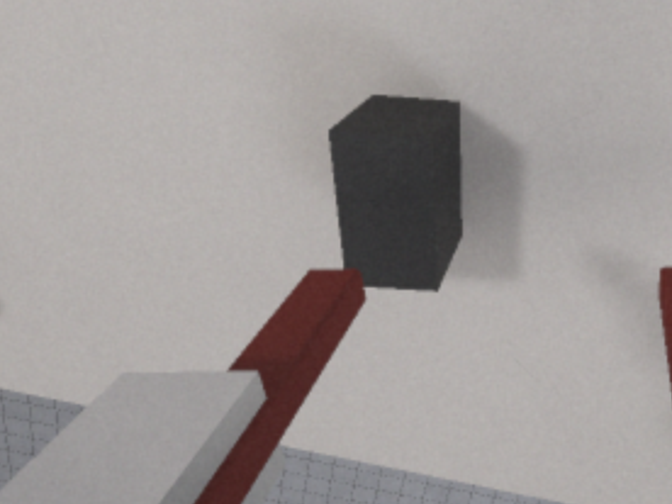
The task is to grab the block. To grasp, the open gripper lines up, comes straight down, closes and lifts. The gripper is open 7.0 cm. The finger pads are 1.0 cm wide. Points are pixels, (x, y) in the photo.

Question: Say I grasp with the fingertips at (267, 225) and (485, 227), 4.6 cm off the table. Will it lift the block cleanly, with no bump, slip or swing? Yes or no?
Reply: No
